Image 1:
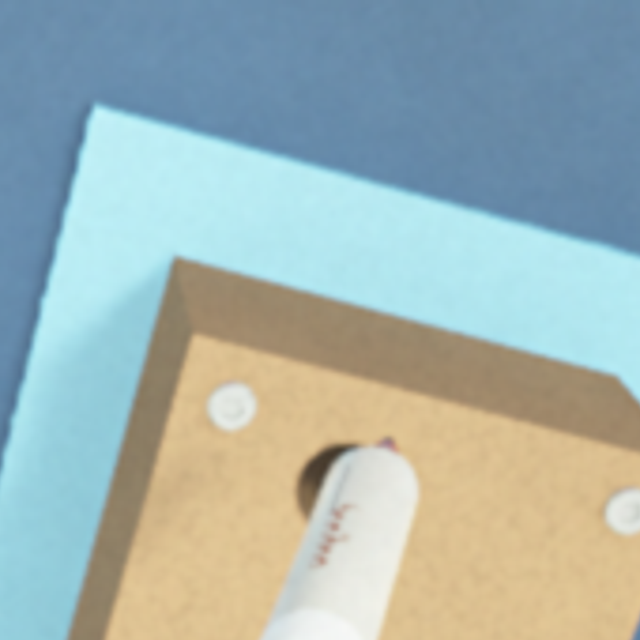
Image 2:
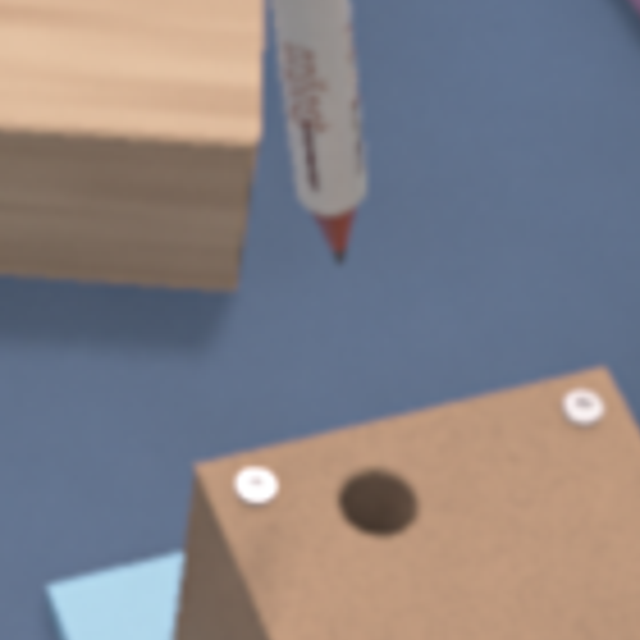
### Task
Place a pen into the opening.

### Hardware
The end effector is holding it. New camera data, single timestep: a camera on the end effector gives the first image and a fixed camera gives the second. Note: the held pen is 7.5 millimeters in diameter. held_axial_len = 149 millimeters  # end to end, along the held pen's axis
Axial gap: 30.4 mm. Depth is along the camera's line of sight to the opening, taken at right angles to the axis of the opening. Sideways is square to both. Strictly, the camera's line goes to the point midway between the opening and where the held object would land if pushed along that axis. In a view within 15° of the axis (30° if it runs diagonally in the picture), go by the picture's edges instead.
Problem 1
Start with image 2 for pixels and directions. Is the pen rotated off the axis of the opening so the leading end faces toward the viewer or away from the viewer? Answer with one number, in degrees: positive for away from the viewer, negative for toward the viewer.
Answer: +9
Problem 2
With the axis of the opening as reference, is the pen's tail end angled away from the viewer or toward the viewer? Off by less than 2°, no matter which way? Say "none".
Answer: Toward
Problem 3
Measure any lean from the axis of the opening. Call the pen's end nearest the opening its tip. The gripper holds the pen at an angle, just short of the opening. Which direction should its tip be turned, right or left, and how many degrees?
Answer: Left, 9 degrees
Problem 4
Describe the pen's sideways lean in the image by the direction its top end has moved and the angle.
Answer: Left, 9°
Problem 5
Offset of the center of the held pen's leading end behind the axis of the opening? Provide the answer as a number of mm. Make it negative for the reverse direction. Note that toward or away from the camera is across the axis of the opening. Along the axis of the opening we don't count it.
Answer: +9.2
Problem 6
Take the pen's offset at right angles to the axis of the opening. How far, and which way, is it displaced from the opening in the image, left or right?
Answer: 9.7 mm left
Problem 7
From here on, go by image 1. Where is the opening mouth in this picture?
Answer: (343, 491)
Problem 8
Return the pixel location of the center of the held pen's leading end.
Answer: (389, 440)
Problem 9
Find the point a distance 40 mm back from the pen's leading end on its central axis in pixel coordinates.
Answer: (336, 592)
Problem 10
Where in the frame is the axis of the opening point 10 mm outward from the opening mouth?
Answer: (354, 521)
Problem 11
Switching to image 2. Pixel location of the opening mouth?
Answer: (378, 501)
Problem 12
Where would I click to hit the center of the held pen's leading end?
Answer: (340, 261)
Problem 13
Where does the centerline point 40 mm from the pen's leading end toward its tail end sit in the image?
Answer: (316, 51)
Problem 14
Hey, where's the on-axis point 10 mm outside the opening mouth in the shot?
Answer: (390, 451)
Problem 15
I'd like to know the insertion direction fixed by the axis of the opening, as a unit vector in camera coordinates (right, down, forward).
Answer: [-0.01, 0.61, 0.79]
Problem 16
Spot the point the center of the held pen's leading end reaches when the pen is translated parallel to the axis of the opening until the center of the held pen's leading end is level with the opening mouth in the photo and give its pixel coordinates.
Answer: (310, 424)
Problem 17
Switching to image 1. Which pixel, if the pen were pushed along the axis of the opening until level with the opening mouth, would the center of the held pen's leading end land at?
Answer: (348, 355)
